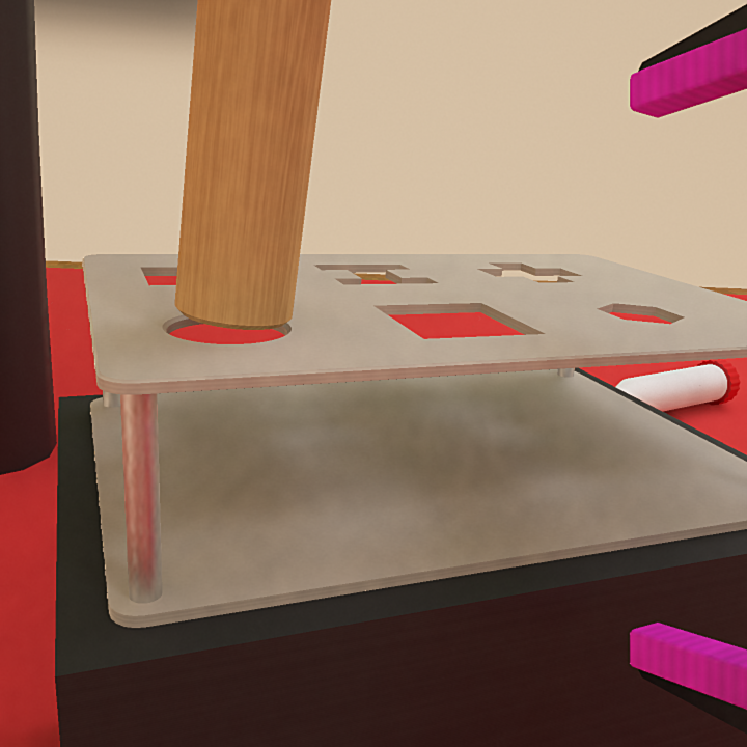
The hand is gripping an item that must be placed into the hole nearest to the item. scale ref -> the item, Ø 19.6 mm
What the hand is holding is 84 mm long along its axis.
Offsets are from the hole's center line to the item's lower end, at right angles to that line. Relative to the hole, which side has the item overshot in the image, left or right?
Right

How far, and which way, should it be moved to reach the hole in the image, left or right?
1 mm left

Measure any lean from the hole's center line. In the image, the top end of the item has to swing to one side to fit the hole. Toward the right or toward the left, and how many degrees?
Toward the left, 5°
